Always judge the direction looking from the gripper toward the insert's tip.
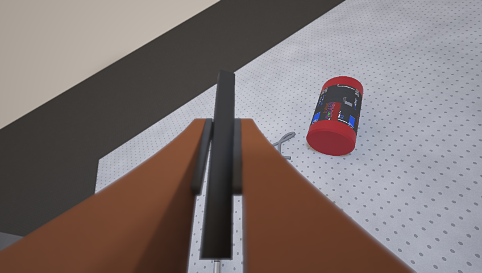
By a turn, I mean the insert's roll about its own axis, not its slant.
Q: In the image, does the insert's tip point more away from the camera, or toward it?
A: away
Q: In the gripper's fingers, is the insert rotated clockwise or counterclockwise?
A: clockwise
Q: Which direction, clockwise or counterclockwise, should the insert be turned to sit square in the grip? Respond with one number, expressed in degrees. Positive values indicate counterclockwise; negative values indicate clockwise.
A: 19
